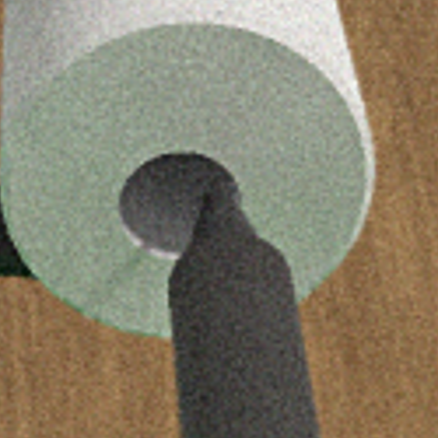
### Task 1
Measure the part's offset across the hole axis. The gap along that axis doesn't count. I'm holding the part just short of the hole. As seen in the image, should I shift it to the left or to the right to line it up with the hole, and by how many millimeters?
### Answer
To the left, 3.4 mm
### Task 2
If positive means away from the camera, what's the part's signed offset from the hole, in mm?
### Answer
-1.9 mm
